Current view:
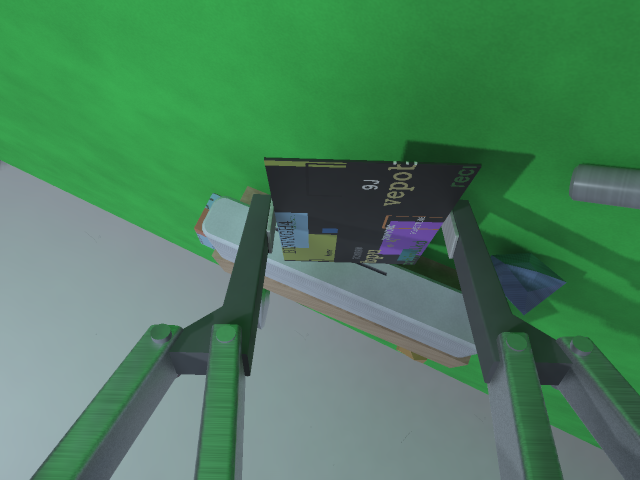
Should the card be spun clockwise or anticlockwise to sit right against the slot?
clockwise
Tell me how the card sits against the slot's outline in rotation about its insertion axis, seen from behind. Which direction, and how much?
Counterclockwise, 21.7 degrees
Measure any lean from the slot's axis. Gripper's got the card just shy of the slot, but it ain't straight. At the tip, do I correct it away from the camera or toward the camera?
Away
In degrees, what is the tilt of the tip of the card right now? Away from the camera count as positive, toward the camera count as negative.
-2.2°
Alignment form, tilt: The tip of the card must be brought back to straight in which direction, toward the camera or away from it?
The tip must be brought back 2.2° away from the camera.
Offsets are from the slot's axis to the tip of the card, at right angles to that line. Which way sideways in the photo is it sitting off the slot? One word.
right
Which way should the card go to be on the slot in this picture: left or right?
left
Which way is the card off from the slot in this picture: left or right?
right
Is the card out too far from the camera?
No
